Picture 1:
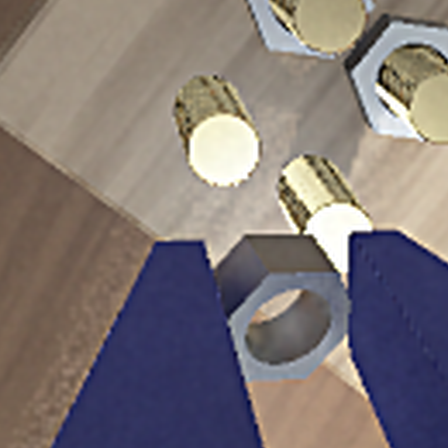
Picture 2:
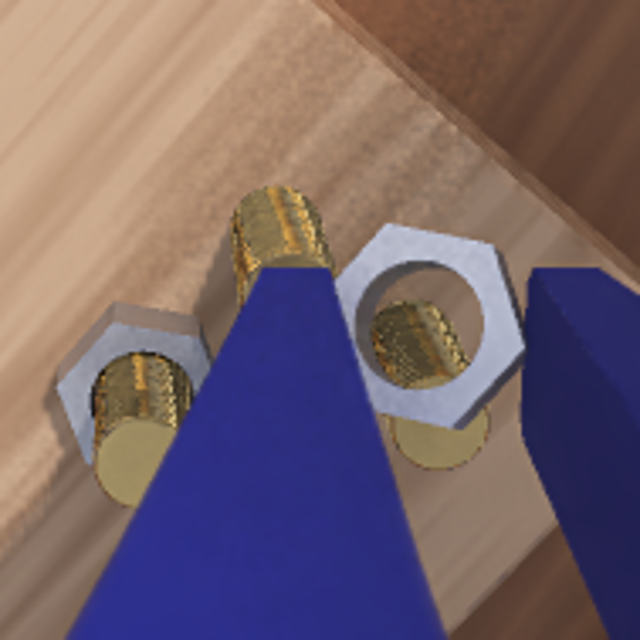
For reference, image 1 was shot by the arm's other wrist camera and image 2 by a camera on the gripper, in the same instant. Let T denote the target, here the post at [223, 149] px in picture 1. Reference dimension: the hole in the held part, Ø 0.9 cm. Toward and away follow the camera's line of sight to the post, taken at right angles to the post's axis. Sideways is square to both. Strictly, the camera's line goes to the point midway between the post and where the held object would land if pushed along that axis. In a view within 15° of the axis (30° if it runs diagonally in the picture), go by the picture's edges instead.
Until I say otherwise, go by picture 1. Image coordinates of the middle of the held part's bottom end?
(262, 286)
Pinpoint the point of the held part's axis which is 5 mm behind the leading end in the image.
(281, 316)
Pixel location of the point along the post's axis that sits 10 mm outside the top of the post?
(232, 172)
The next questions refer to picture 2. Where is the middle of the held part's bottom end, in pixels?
(432, 331)
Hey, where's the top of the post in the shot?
(440, 425)
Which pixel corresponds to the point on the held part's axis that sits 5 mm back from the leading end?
(422, 326)
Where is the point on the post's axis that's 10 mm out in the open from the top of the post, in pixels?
(457, 470)
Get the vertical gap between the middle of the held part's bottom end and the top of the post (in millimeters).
11.8
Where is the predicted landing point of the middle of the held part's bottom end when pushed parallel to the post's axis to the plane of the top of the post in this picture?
(414, 286)
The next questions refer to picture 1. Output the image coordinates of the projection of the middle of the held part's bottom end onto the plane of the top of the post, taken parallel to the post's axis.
(250, 252)
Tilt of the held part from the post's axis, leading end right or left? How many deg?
8.3° left
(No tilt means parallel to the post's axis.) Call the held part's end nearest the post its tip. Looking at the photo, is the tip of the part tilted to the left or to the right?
To the left.
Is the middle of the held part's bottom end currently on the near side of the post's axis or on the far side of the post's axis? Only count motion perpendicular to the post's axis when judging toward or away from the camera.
Far side
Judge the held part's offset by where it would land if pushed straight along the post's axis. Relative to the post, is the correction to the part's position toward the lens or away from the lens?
Toward the lens
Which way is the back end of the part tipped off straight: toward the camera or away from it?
The back end is tipped away from the camera.
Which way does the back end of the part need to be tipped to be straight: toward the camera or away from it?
The back end needs to be tipped toward the camera.
